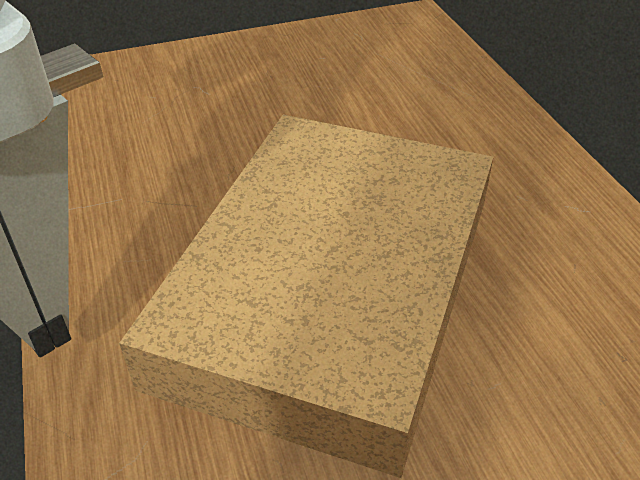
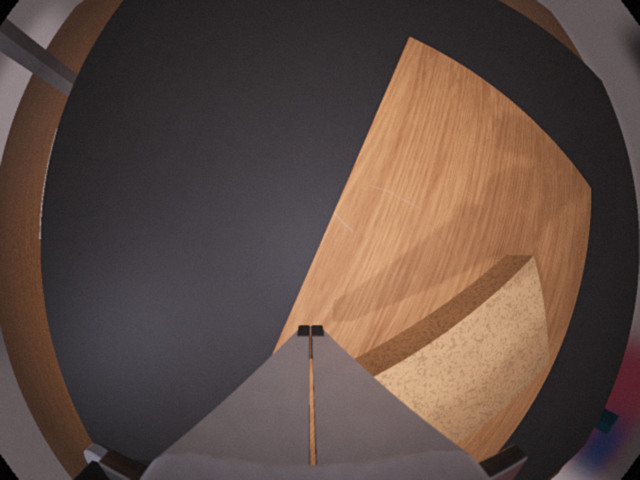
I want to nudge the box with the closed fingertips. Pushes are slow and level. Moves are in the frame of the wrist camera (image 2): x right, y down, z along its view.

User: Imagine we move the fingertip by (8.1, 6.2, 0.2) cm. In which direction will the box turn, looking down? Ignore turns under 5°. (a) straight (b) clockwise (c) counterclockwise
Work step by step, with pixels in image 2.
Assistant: The push goes from (310, 336) to (430, 406).
In image 2, it goes mostly right.
The center of mass is at (466, 372).
The push's line passes below the center of mass.
Pushing right, below the center of mass, turns it counterclockwise.
Answer: c
